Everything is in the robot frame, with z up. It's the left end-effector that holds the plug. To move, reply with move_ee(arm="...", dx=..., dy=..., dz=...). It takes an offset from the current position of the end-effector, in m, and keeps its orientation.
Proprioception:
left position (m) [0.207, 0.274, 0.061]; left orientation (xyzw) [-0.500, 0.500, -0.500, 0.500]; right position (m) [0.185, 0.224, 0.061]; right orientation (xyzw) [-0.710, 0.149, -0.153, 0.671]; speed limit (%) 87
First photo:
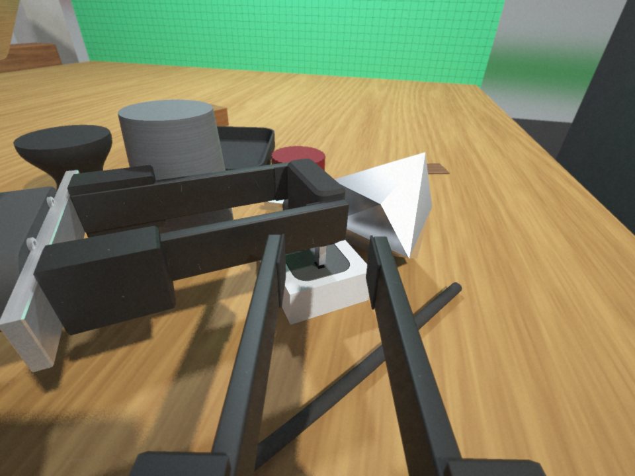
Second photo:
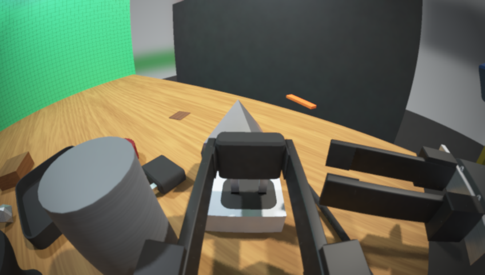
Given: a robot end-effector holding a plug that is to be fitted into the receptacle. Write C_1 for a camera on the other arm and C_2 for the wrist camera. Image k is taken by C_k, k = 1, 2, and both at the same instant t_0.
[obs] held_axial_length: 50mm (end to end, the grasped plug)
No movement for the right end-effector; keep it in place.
move_ee(arm="right", dx=0.000, dy=0.000, dz=0.000)
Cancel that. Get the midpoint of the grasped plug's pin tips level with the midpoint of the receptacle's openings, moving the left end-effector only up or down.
move_ee(arm="left", dx=0.000, dy=0.000, dz=-0.002)
